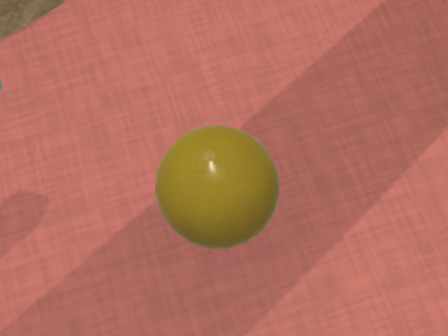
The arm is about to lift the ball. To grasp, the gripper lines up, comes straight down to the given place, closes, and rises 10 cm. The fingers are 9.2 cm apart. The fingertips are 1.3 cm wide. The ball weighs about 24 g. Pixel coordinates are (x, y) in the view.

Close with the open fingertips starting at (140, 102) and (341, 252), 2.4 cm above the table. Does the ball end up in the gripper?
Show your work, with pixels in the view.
Way in: clear.
The fingers overlap it by 1.8 cm from their tips.
Width at the pads: 4.0 cm
Once gripped, the pads press on it about 15° from head-on.
Weight: about 24 g
Center of mass: (217, 187), 0.7 cm horizontally from the middle of where it's gripped
The pads can hold that.
Answer: Yes
